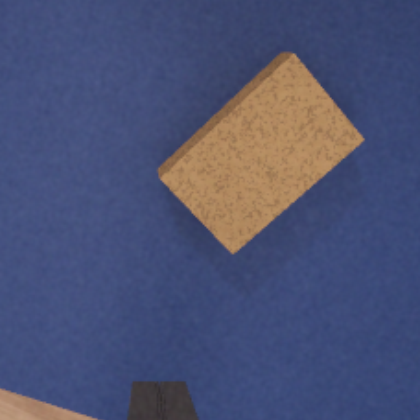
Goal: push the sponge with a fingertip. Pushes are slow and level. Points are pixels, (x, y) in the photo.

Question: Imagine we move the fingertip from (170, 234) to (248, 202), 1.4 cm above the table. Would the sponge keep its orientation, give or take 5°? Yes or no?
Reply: No
